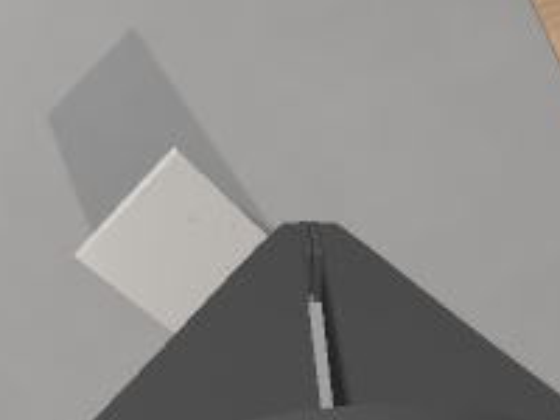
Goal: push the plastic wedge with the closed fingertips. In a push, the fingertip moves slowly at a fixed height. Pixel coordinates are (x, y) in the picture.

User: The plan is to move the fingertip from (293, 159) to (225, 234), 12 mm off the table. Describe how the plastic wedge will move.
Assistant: It slides, and turns clockwise by about 25° (seen from above).
